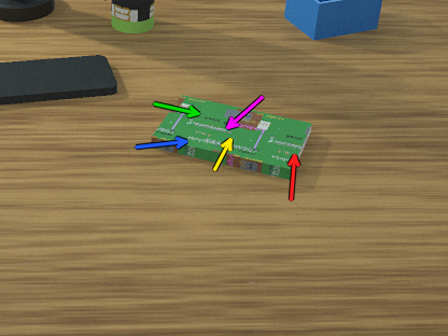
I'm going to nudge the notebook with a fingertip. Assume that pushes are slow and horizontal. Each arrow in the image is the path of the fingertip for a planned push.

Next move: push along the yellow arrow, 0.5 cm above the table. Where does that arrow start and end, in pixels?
From [214, 169] to [230, 140]

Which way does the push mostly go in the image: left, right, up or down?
up

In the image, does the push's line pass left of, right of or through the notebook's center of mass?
Through it

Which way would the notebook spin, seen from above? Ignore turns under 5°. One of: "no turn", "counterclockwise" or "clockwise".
no turn
